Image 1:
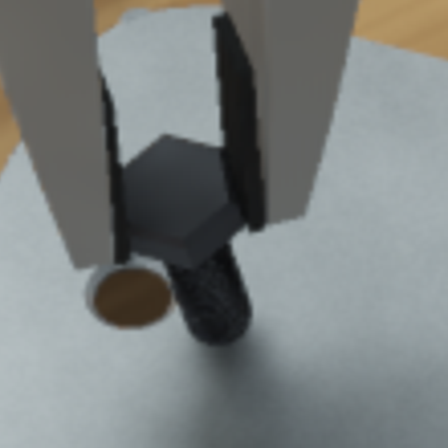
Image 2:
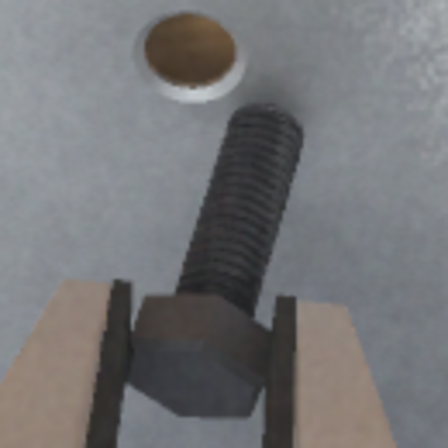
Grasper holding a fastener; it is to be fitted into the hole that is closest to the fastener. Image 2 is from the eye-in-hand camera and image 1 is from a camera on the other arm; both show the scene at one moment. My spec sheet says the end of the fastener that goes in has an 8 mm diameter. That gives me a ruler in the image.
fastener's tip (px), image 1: (219, 316)
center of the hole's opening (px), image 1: (132, 292)
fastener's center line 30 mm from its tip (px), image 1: (174, 190)
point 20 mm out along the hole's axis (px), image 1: (122, 178)
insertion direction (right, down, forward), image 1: [0.07, 0.70, 0.72]
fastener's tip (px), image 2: (267, 128)
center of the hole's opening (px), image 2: (189, 57)
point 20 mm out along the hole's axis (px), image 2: (171, 198)
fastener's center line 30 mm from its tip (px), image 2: (191, 378)
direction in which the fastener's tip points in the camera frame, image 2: [0.25, -0.79, 0.56]
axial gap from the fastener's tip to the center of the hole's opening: 1.0 mm
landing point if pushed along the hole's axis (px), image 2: (267, 121)
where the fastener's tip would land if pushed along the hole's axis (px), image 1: (219, 322)
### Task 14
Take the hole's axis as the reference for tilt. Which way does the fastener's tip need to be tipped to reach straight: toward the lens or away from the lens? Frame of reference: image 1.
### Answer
Toward the lens, by 11°.
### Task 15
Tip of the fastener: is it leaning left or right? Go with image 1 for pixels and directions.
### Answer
Right.
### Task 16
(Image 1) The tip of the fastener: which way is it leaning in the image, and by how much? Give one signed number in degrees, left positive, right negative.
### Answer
-8°
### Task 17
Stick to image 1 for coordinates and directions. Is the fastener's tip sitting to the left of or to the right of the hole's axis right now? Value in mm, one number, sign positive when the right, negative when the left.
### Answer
9.7
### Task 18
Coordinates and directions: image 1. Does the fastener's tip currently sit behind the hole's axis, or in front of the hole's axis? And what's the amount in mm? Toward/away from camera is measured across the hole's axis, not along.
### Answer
in front, 5.3 mm
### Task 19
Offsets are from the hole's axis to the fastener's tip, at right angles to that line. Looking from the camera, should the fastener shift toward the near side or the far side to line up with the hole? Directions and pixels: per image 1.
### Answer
Far side
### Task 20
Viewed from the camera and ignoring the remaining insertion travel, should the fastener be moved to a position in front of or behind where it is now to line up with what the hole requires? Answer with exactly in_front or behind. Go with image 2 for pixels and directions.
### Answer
in_front
